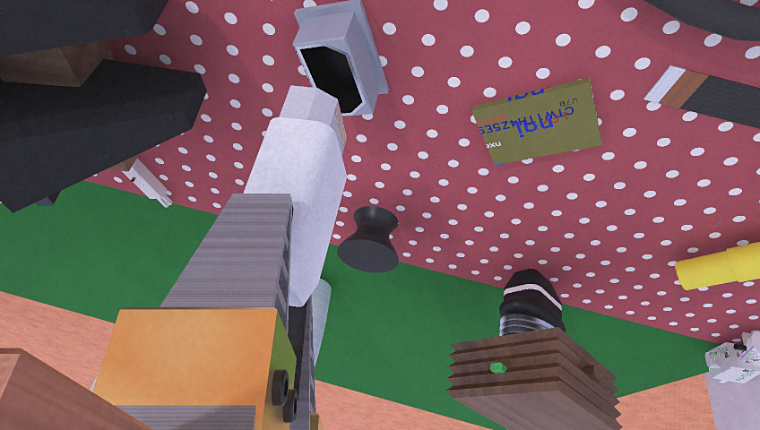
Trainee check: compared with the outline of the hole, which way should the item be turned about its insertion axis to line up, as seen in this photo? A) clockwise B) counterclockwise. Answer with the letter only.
B
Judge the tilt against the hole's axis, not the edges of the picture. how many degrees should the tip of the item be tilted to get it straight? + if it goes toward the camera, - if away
-9°
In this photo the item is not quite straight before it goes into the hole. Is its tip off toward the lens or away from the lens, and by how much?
Toward the lens, 9°
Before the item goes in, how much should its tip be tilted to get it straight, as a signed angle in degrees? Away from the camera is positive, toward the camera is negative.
+9°
